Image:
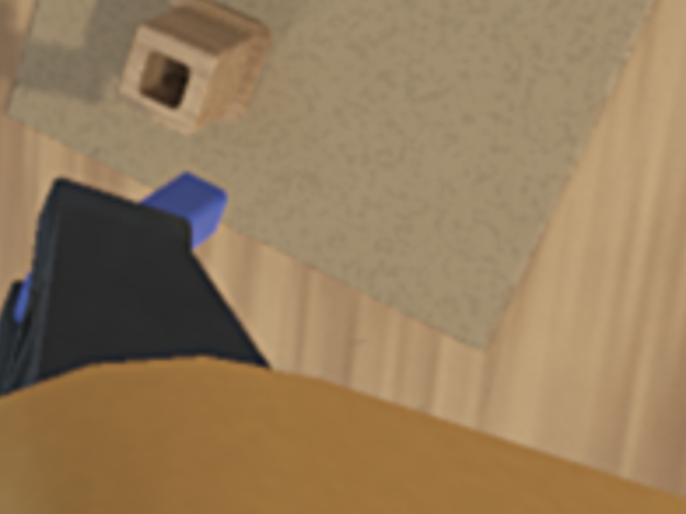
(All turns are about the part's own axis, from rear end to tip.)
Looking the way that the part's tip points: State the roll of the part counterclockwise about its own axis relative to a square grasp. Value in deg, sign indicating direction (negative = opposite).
4
